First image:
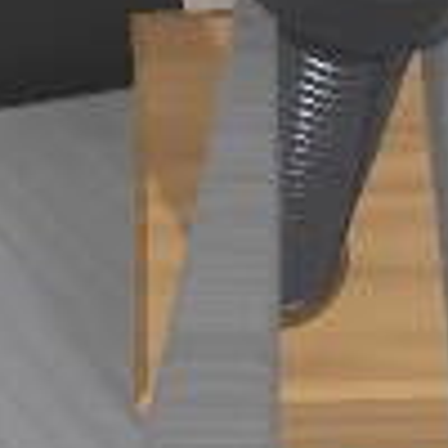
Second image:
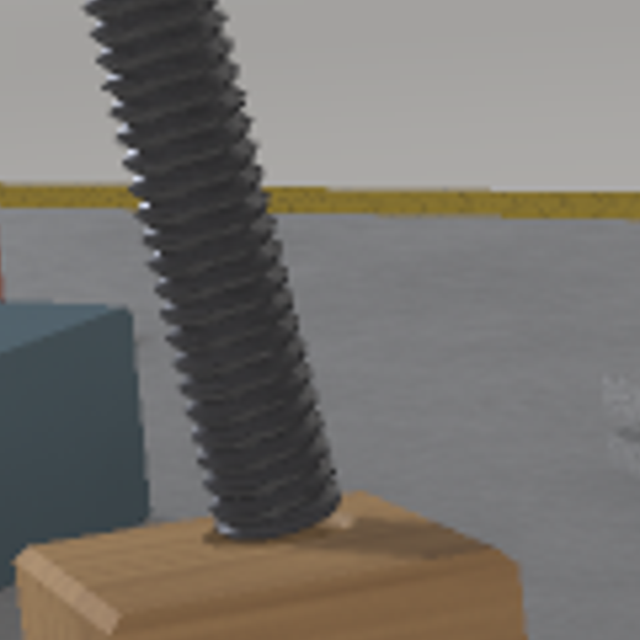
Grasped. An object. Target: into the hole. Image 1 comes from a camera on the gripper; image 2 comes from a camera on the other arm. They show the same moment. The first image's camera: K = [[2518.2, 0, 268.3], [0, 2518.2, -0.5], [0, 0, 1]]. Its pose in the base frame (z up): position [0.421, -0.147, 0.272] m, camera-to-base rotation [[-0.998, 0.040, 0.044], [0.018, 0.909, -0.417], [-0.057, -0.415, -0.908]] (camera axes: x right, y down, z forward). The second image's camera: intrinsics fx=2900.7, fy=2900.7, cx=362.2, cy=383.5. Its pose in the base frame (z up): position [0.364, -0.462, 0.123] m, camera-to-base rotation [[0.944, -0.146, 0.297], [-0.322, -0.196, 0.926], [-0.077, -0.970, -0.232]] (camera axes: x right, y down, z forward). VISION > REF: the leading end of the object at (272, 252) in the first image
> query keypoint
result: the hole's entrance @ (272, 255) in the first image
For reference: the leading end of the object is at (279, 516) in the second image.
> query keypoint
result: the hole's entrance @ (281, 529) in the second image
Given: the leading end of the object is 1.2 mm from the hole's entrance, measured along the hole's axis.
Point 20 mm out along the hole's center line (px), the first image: (260, 201)
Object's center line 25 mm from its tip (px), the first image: (303, 148)
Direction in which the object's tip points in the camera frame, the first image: [-0.10, 0.44, 0.89]
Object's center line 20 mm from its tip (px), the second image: (227, 305)
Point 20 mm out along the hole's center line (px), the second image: (255, 307)
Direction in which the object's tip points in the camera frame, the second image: [0.22, 0.93, 0.30]
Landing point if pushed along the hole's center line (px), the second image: (280, 529)
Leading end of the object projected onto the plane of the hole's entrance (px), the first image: (273, 255)
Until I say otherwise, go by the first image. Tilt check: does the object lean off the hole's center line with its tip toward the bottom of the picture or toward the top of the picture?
Down
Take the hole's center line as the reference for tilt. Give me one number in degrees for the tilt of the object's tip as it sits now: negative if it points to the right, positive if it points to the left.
+8.9°
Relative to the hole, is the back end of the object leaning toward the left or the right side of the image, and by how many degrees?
Toward the right side, 8.9 degrees
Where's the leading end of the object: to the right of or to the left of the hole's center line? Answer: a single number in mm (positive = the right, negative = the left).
0.0
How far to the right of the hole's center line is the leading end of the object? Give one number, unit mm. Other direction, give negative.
0.0
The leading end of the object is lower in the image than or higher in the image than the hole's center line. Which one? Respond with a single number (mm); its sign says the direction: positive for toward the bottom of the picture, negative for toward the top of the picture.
0.0
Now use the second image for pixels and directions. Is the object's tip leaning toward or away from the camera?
It's leaning away from the camera.
